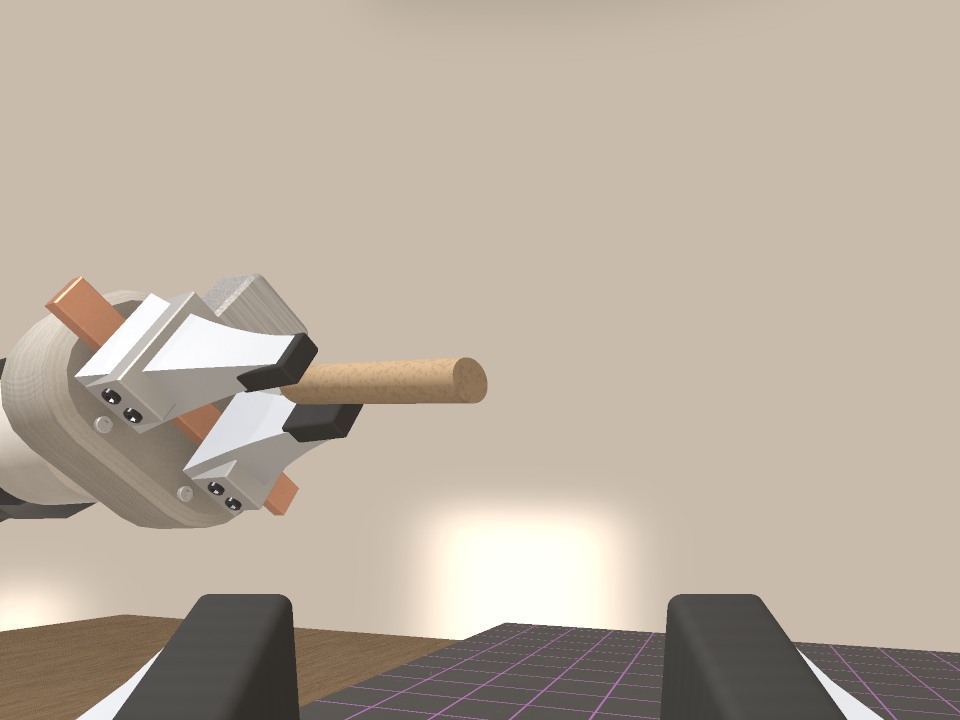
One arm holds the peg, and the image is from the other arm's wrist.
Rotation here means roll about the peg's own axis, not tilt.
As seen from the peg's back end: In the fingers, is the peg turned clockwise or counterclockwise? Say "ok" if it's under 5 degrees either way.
Clockwise
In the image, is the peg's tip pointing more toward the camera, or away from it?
Toward
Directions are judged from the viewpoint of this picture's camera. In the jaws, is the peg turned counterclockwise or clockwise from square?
Counterclockwise
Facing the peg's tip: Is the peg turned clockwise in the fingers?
No
